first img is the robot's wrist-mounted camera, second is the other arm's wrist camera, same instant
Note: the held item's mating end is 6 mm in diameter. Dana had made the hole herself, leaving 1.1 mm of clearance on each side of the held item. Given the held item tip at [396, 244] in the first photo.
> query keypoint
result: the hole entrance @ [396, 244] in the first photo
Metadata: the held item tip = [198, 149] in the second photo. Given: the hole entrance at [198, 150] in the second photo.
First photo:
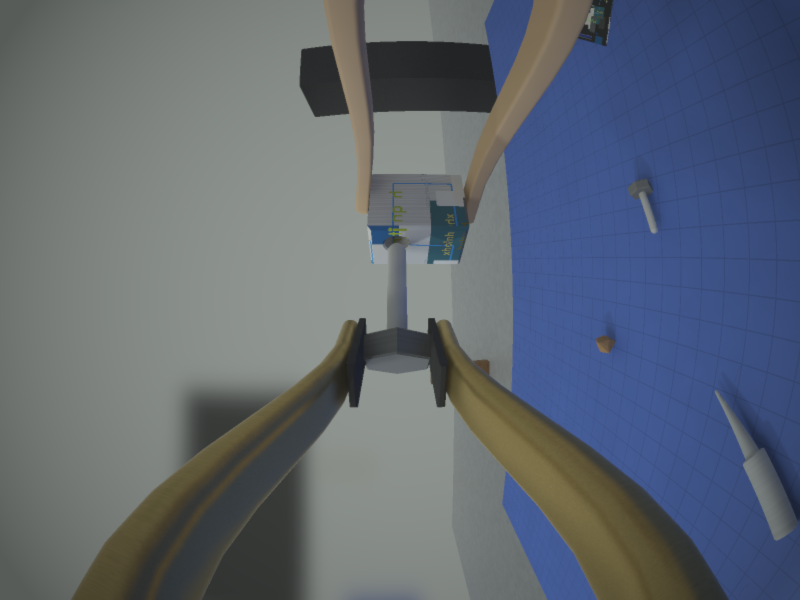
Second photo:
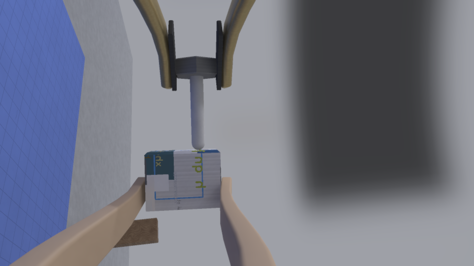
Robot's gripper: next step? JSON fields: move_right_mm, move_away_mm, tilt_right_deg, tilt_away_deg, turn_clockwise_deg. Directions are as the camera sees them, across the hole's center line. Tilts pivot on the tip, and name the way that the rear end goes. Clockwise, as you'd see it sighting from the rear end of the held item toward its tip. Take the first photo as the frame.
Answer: {"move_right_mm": 0.0, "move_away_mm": 0.0, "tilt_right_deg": 0, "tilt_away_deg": 0, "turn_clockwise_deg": 0}
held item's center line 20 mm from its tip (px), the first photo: [396, 298]
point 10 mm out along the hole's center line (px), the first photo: [396, 270]
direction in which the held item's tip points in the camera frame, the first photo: [-0.01, -0.89, 0.45]
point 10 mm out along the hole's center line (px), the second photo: [197, 128]
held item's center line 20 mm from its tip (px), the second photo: [197, 105]
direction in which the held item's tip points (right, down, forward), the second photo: [0.03, 1.00, -0.01]
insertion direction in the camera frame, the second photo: [0.03, 1.00, -0.01]
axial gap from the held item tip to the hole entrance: 0.1 mm
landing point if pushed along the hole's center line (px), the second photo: [198, 150]
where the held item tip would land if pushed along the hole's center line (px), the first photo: [396, 244]
